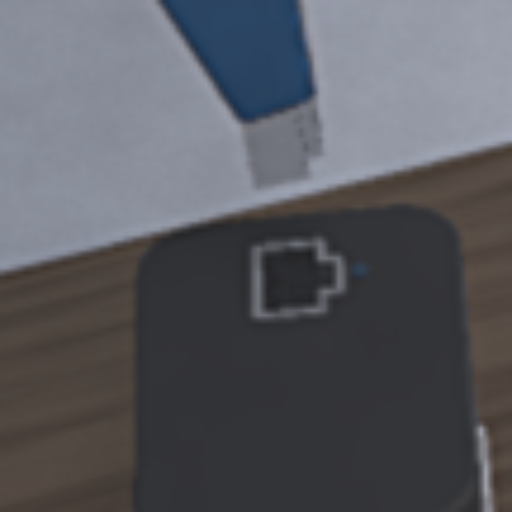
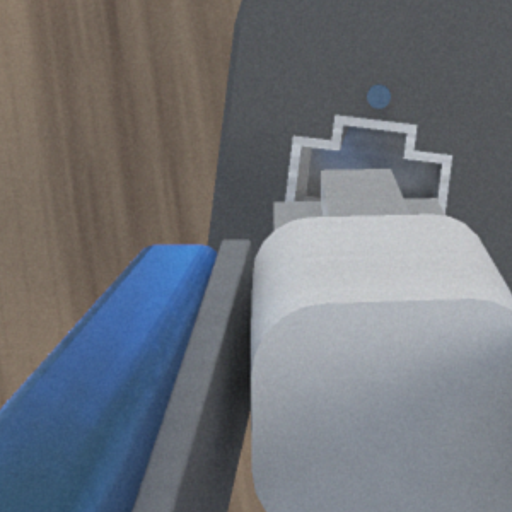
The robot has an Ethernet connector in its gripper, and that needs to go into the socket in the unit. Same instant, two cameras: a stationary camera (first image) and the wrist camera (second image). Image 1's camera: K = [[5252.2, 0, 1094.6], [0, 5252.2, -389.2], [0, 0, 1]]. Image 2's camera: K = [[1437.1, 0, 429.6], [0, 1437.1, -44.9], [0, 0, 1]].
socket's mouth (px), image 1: (289, 278)
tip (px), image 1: (275, 152)
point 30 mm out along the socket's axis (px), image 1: (266, 83)
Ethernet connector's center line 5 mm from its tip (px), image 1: (270, 122)
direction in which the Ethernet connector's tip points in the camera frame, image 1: [0.01, 0.77, 0.64]
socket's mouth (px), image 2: (366, 195)
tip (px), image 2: (355, 245)
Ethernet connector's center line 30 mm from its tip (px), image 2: (392, 396)
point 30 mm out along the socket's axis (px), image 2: (346, 281)
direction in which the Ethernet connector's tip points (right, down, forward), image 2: [-0.11, -0.06, 0.99]
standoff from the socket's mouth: 20 mm
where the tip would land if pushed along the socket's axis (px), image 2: (367, 194)
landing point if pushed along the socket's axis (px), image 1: (290, 278)

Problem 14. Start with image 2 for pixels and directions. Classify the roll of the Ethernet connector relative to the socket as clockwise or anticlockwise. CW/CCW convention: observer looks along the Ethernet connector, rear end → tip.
anticlockwise

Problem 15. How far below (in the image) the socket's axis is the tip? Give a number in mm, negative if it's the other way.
0

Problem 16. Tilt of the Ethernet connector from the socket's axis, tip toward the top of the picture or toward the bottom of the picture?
up

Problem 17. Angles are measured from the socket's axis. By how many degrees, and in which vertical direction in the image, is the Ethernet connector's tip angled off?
2° up

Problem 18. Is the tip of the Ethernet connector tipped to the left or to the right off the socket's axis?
left

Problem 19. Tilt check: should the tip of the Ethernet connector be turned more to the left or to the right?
right

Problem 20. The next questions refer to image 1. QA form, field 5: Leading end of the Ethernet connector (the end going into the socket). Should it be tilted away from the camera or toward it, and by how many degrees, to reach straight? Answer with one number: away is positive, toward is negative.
-7°

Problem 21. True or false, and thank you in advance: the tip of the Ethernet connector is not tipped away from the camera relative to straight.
False
